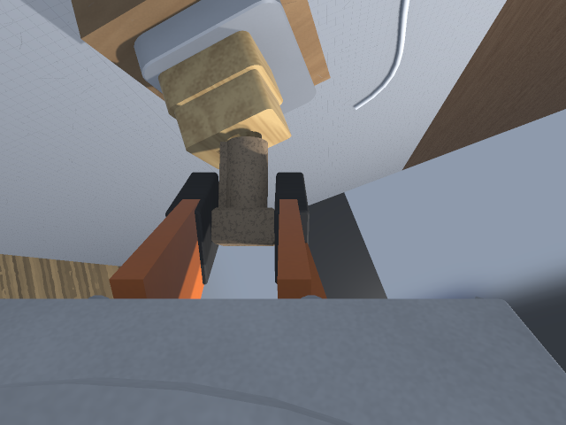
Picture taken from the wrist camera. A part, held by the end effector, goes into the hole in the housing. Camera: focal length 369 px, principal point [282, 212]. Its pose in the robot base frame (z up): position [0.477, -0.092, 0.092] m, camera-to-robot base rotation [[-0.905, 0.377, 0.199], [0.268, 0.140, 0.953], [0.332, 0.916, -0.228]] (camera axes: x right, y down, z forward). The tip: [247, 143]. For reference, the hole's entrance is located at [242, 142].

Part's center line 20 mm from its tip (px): [247, 199]
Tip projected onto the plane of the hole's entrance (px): [244, 134]

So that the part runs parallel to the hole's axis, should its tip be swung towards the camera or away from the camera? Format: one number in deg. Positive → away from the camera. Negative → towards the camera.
5

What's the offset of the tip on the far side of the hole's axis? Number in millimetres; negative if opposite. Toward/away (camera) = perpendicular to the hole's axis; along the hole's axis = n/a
-5

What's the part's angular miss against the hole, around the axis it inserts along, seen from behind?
15 degrees clockwise

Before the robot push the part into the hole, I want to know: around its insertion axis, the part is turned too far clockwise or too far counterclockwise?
Too far clockwise

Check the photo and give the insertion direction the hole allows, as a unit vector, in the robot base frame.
[0.00, 0.00, -1.00]

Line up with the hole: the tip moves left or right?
Left

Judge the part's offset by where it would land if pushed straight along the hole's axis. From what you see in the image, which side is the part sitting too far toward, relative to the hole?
The right

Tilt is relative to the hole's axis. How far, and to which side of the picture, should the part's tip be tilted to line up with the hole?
20° to the left

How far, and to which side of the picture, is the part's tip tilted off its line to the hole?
20° to the right

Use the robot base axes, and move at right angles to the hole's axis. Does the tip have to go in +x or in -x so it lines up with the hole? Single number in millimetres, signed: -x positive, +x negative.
-3

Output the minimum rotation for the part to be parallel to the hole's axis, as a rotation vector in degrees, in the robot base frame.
[0, -20, 0]

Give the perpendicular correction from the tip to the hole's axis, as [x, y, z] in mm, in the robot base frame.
[3.0, 4.8, 0.0]
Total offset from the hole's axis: 6 mm
